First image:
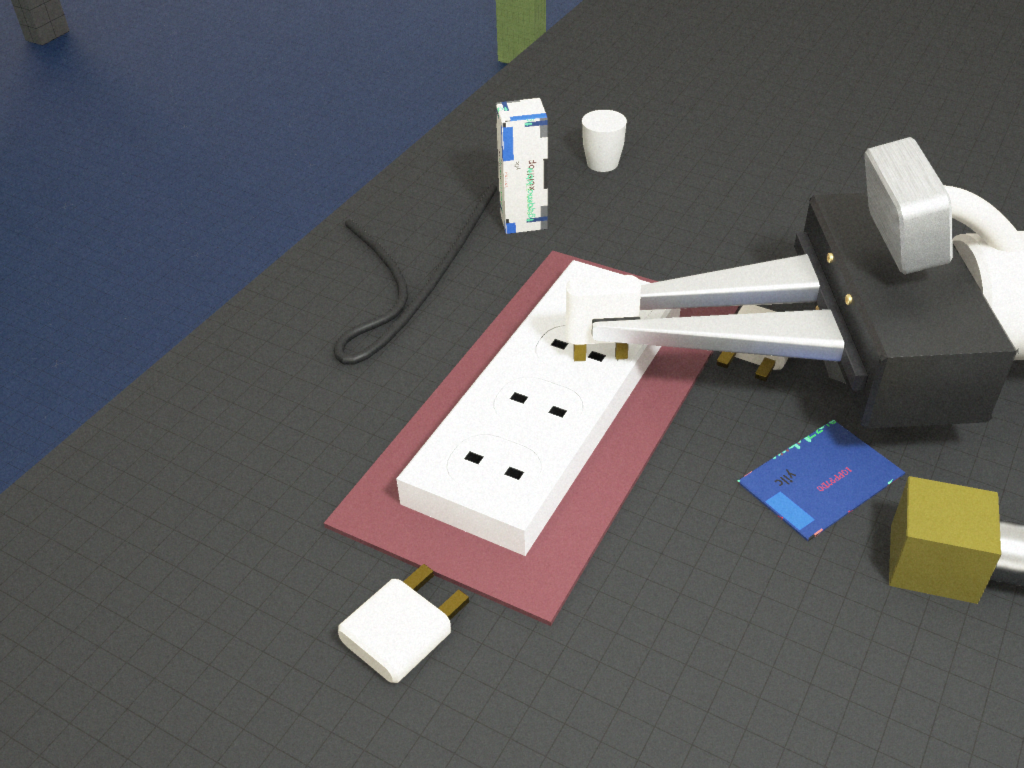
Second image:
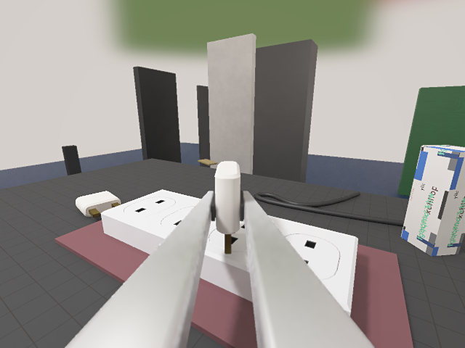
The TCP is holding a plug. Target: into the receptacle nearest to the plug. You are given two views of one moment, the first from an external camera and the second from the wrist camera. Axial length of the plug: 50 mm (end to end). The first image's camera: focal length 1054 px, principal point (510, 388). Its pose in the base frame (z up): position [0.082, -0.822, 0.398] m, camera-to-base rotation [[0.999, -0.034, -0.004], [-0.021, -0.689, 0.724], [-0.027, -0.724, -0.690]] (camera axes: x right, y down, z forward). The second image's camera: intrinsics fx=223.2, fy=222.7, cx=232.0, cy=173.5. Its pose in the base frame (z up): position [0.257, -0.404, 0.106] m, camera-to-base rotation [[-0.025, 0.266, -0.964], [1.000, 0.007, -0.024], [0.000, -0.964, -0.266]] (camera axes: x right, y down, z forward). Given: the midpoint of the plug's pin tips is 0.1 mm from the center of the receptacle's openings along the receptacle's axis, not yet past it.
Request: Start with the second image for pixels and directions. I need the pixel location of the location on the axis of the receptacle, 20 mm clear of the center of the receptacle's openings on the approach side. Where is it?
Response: (239, 206)
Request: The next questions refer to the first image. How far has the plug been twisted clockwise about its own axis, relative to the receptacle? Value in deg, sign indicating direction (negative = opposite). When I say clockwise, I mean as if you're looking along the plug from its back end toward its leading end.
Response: -31
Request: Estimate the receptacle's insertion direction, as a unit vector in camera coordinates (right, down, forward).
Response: [0.03, 0.72, 0.69]
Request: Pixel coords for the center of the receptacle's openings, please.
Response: (578, 350)
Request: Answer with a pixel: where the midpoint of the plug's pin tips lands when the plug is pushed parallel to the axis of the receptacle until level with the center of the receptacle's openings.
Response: (600, 358)
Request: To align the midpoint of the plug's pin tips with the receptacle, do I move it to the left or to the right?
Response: left
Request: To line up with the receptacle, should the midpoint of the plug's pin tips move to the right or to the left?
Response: left
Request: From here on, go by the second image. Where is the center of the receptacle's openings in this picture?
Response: (239, 232)
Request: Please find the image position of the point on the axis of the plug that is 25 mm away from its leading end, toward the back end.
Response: (228, 206)
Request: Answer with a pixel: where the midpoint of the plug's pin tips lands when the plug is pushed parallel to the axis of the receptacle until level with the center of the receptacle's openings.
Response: (228, 241)
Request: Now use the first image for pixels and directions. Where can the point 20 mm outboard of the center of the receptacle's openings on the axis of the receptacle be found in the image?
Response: (578, 321)
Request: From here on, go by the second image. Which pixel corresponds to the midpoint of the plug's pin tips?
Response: (228, 241)
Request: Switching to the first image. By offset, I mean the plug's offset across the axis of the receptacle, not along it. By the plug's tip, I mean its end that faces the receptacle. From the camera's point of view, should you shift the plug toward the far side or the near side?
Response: The far side
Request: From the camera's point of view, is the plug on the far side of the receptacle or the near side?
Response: The near side
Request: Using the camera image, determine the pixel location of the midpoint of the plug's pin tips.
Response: (600, 358)
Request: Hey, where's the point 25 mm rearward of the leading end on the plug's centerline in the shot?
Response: (601, 322)
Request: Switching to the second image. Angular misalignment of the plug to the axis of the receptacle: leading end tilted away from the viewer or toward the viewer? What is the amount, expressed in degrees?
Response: 0°
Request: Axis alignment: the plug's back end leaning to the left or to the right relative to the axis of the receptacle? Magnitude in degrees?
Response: 0°
